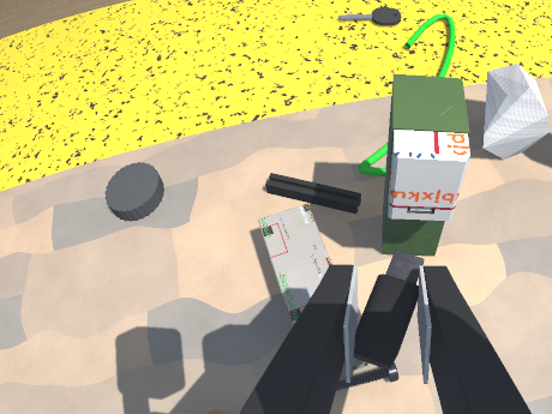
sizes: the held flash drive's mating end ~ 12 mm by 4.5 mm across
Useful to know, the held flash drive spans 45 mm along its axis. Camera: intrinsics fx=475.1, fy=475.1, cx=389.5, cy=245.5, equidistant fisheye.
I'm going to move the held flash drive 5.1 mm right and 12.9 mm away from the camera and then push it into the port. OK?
No. Swing the held flash drive's rear end 19° right, pivoting on its tip. Twist it 3° clockwise, as seen from its rear end. Then make that move, and slide it straight in.

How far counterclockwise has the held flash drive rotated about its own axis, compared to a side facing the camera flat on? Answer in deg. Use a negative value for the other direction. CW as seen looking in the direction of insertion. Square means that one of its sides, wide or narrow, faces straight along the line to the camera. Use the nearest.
7

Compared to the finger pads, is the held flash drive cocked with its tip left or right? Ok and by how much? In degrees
right, 19°

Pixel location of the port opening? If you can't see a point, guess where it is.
[420, 210]

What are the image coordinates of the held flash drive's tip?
[409, 256]

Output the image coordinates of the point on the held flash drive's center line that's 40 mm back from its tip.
[374, 349]

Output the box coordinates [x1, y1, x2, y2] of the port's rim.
[406, 206, 435, 214]

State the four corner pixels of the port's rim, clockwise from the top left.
[407, 206], [435, 208], [433, 214], [406, 212]

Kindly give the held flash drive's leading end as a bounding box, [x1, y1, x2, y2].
[395, 249, 424, 263]

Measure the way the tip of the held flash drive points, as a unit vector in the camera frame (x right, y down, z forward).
[0.34, -0.83, 0.44]

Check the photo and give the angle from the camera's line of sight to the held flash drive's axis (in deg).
64°

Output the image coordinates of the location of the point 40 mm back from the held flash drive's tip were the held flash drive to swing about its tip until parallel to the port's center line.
[410, 354]

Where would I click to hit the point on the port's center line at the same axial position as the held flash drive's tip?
[422, 270]

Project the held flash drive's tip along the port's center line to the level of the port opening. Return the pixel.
[408, 194]
